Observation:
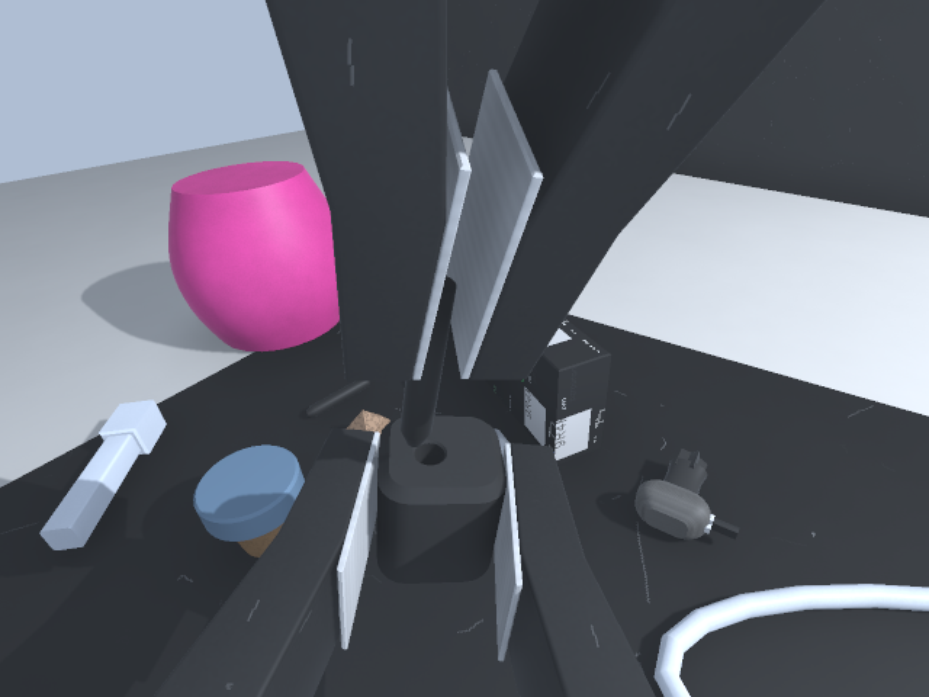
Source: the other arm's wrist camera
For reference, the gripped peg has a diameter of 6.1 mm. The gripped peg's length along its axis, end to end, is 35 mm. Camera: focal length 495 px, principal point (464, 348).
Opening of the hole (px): (429, 452)
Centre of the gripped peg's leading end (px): (414, 441)
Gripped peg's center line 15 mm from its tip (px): (422, 382)
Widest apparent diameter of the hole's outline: 30 px
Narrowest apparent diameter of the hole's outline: 22 px
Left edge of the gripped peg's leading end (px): (406, 440)
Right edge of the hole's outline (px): (444, 453)
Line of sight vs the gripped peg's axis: 43°
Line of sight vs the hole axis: 45°
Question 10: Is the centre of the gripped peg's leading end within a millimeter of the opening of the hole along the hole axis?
No
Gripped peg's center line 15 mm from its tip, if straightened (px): (417, 379)
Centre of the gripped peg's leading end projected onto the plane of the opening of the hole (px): (412, 466)
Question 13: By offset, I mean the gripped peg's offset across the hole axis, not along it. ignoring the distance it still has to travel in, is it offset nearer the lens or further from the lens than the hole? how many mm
nearer the lens, 4.3 mm
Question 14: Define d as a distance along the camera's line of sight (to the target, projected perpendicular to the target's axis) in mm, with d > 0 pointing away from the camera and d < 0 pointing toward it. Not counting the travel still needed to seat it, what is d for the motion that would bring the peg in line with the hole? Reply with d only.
4.3
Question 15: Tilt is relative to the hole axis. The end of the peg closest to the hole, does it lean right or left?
It leans left.
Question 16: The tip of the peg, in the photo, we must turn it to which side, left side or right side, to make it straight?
right
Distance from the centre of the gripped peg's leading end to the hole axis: 5.4 mm
